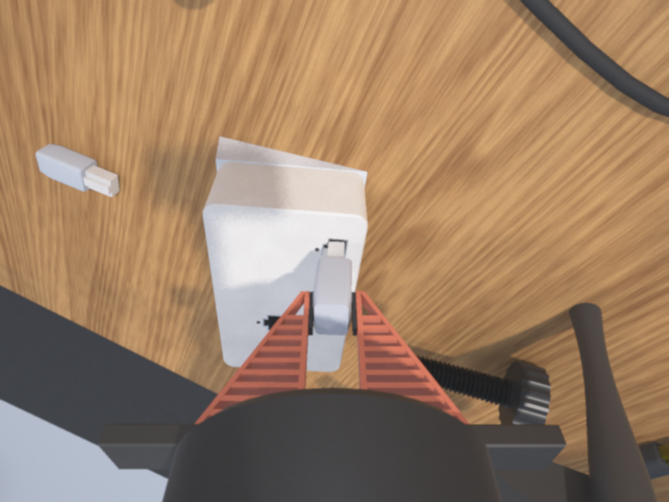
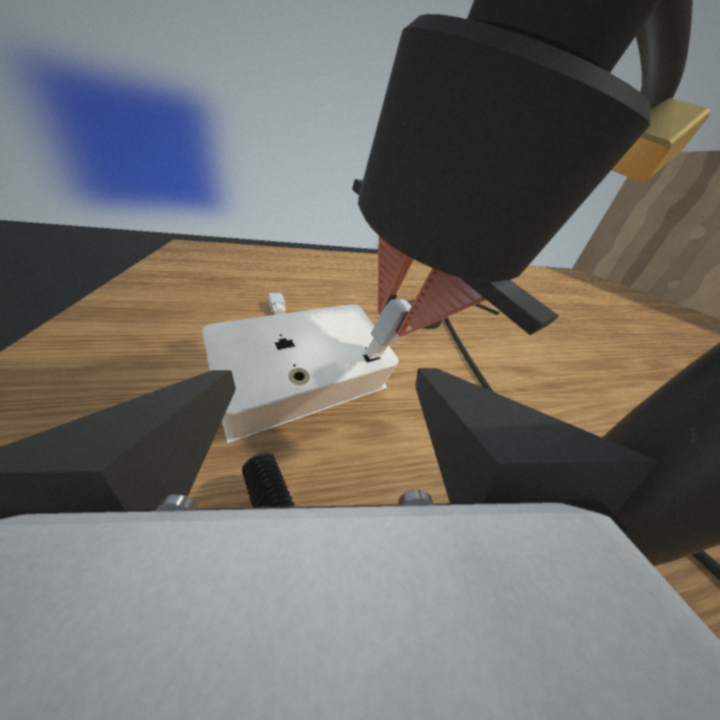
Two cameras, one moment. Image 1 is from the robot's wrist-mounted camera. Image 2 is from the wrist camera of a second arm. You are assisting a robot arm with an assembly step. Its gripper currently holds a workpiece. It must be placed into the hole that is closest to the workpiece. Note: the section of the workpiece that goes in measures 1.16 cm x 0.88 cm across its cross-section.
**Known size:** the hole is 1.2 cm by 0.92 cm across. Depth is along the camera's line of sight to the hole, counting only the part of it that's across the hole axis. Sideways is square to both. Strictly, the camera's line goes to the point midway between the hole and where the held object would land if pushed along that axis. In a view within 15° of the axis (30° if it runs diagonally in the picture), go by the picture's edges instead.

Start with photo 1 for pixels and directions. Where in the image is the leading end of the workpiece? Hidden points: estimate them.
(336, 253)
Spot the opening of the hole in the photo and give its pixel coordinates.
(336, 250)
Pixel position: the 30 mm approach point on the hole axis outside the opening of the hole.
(337, 304)
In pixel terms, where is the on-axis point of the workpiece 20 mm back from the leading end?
(334, 281)
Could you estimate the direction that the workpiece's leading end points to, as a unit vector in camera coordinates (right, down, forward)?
[0.05, -0.54, 0.84]
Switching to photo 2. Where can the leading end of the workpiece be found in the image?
(373, 354)
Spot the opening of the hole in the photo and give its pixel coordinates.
(371, 356)
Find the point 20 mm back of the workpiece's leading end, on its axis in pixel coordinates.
(386, 333)
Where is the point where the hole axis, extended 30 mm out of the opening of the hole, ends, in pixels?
(386, 326)
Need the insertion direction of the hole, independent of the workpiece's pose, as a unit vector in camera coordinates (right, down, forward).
[-0.26, 0.64, 0.73]
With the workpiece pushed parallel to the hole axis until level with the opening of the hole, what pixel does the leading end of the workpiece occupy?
(372, 356)
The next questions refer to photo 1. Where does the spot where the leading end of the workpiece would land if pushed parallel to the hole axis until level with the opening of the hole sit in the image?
(336, 249)
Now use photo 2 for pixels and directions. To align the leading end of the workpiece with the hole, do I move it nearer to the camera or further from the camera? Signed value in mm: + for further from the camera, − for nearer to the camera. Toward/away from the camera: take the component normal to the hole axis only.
-0.7
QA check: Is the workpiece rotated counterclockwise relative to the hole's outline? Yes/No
Yes
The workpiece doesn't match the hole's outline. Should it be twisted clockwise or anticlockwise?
clockwise
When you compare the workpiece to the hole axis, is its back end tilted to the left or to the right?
right
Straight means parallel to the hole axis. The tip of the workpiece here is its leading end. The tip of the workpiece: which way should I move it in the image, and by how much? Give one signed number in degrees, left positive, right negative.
-3.6°
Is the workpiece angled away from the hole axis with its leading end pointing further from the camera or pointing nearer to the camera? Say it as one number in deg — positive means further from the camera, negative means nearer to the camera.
-10.3
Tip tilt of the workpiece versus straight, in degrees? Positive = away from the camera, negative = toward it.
-10.3°
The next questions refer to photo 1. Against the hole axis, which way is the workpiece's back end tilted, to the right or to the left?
left
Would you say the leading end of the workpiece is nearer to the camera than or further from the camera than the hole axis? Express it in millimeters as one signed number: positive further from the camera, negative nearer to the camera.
-0.7
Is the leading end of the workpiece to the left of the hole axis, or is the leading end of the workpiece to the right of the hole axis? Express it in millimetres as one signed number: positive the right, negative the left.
-0.1
